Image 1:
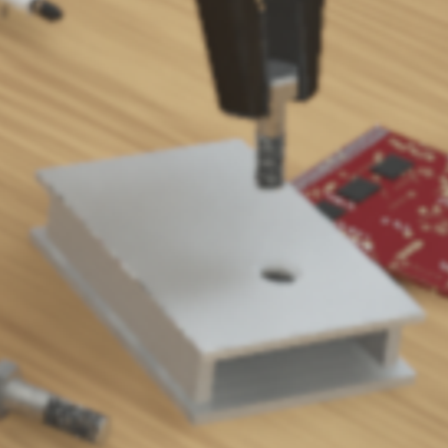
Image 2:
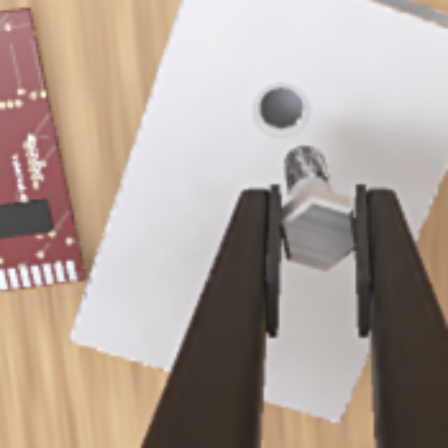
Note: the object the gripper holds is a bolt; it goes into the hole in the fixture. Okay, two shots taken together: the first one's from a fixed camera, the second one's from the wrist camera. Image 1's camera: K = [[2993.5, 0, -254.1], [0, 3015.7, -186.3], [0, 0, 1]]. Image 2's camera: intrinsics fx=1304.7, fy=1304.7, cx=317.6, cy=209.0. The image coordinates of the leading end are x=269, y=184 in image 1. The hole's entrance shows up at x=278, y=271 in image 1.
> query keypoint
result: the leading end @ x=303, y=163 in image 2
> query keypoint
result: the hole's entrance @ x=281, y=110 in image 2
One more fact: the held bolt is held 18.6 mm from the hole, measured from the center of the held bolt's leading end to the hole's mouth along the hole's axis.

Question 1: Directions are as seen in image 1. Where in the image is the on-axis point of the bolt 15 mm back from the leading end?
x=270, y=112

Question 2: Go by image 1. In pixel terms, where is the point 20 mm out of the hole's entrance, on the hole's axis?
x=291, y=178

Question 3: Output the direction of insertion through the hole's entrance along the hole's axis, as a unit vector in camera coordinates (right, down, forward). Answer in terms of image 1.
[-0.05, 0.92, 0.38]

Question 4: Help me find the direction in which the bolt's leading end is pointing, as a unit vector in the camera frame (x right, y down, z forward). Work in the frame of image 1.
[0.05, 0.93, 0.36]

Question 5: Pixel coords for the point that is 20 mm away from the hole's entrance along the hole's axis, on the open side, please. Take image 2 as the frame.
x=282, y=149

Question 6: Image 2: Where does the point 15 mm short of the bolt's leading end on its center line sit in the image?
x=313, y=207

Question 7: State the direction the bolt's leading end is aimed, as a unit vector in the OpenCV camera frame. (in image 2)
[-0.09, -0.42, 0.90]

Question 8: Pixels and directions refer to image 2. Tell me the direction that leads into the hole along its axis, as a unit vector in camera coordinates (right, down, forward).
[-0.04, -0.34, 0.94]

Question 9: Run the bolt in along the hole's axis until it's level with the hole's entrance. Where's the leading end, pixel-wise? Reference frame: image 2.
x=300, y=126

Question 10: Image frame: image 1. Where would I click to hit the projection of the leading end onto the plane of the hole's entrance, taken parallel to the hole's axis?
x=258, y=270

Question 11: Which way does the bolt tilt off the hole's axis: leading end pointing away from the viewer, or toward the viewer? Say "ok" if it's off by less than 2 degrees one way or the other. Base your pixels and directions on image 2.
Toward

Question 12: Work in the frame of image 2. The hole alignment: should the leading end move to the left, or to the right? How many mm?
2.9 mm left

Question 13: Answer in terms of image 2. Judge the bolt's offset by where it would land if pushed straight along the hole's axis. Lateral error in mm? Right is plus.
2.9 mm

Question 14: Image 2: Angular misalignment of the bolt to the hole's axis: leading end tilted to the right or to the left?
Left

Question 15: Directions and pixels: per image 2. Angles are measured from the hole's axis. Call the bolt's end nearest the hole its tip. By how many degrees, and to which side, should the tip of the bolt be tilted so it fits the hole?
3° to the right

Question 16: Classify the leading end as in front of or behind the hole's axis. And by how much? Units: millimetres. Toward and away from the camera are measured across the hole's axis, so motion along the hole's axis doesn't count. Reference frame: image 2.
2.6 mm behind

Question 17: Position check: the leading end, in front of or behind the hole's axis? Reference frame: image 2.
Behind

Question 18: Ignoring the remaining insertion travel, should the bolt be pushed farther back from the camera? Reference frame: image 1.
Yes.

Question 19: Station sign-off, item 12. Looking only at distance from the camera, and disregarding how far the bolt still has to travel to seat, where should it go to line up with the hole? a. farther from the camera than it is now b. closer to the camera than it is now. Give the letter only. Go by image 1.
a
